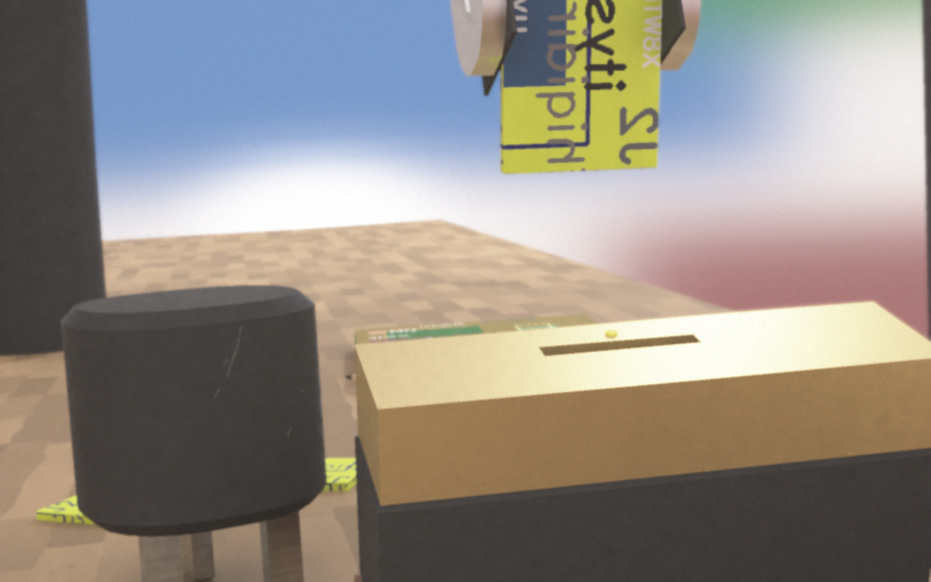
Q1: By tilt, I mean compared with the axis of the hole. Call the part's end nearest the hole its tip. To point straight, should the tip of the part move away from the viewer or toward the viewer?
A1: away
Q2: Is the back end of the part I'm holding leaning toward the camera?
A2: No.
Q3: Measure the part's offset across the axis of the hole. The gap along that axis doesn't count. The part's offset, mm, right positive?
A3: -7.0 mm
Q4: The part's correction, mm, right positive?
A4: 7.0 mm
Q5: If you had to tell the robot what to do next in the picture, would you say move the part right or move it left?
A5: I'd say move it right.
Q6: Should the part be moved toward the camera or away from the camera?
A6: away from the camera
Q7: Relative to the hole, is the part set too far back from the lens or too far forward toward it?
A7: Too far forward toward the lens, 2.1 mm.
